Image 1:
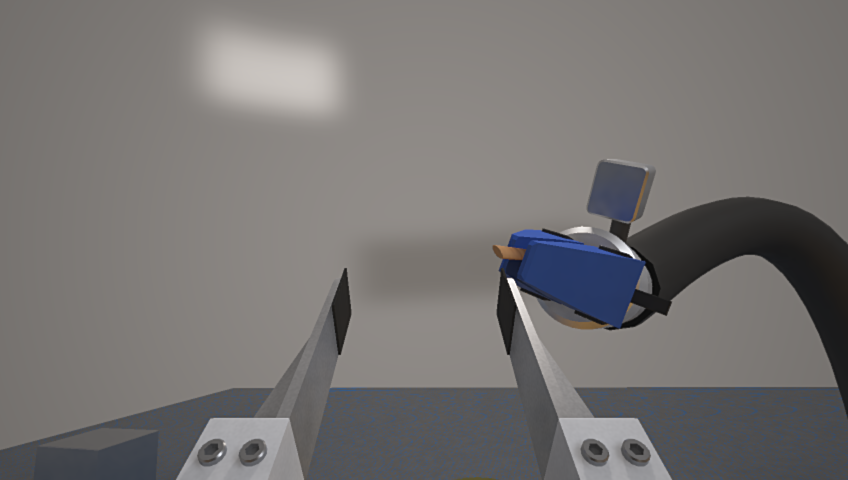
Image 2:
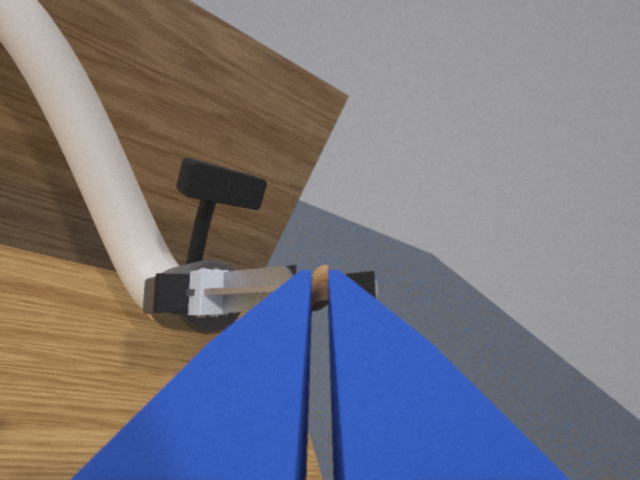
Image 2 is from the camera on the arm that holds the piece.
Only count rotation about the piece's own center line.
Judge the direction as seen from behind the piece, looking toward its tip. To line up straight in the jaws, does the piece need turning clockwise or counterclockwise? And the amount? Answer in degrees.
31.9° clockwise
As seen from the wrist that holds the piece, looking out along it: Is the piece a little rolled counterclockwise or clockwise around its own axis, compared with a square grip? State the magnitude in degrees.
31.9° counterclockwise
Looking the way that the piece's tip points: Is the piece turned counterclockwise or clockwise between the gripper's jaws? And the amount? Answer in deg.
31.9° counterclockwise
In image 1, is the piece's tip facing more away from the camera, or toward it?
toward
